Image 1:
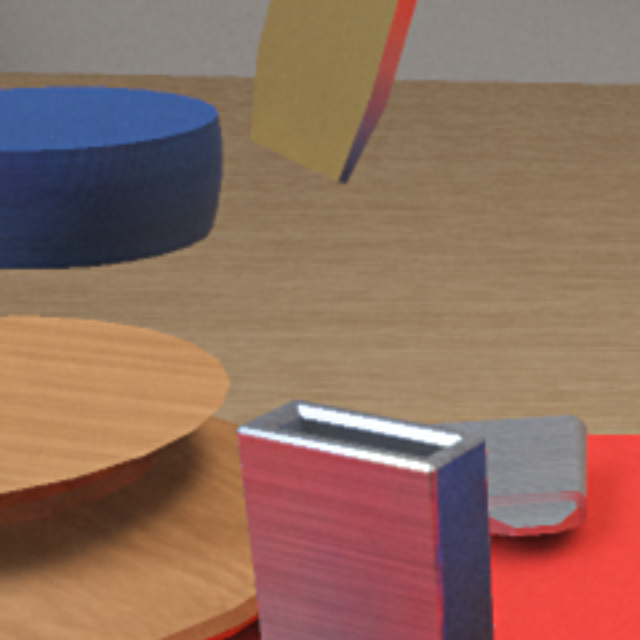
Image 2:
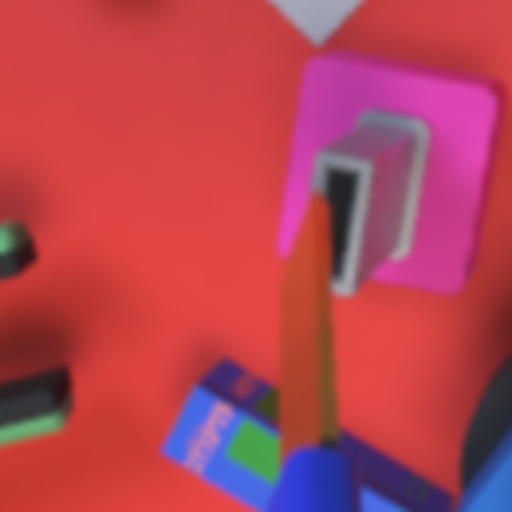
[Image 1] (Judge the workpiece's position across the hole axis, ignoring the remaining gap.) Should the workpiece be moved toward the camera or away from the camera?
toward the camera
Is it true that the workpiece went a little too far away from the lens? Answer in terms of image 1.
Yes
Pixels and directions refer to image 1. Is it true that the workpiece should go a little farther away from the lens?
No
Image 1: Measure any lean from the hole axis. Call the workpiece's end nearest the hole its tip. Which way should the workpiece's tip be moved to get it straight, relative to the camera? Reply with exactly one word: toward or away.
away
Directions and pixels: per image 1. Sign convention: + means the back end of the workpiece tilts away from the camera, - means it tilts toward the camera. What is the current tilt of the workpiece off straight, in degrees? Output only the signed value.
+5
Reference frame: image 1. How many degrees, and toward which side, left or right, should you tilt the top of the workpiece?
21 degrees, left
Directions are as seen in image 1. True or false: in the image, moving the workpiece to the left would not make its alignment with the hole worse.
False
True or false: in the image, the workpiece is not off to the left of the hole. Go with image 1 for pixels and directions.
False
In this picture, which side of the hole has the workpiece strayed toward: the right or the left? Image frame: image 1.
It has strayed toward the left.
